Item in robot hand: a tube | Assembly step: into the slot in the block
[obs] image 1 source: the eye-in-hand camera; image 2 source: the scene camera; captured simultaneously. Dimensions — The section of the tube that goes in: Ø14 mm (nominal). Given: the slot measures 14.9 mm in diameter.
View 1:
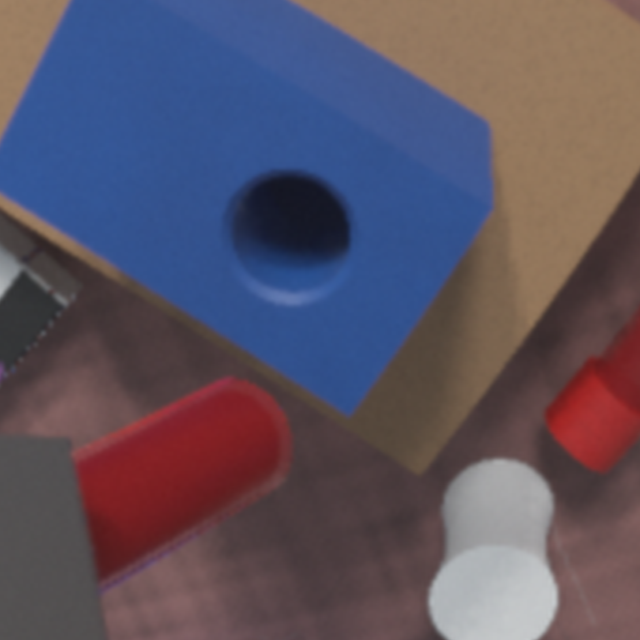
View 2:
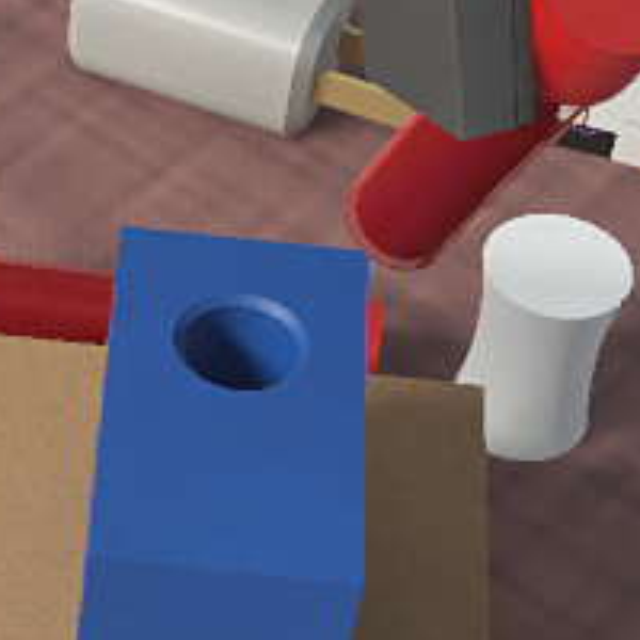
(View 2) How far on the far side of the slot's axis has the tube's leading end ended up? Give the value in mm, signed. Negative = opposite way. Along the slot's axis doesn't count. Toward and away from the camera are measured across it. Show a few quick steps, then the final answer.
View 2: tip at [397, 220], slot at [241, 341]
View 1: tip at [247, 433], slot at [289, 237]
Let g be the gap along the axis, d the offset away from view 2's camera, and s the offset to the right in view 2
s ≈ 16.1 mm
In view 2 it looks 17.7 mm out along the axis: 0.7 g + 0.71 d - 0.02 s = 17.7
In view 1 it looks 6.1 mm across the axis (right is positive): 0.98 d - 0.2 s = 6.1
Solving: g = 16.1 mm, d = 9.5 mm
=> 9.5
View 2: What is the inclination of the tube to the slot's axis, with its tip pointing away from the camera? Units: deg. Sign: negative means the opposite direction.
21
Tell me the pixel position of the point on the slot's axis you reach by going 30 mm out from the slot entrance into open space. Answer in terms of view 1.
[243, 328]
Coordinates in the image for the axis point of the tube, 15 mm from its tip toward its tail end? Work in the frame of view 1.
[163, 481]
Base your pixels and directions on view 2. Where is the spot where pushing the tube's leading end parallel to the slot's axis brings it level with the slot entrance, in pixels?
[377, 312]
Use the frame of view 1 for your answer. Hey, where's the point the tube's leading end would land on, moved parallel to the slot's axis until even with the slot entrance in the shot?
[271, 378]
